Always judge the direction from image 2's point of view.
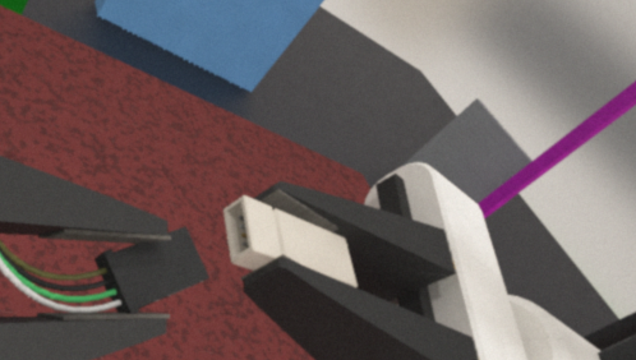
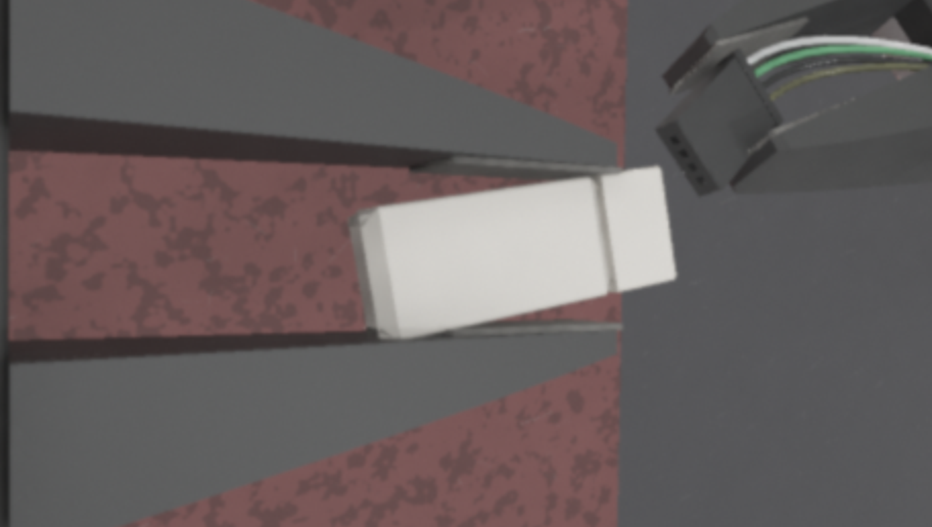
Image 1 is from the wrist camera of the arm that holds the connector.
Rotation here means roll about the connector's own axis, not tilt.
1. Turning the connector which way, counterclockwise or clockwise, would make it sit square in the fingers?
Counterclockwise
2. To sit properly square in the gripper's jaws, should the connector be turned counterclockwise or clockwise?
Counterclockwise
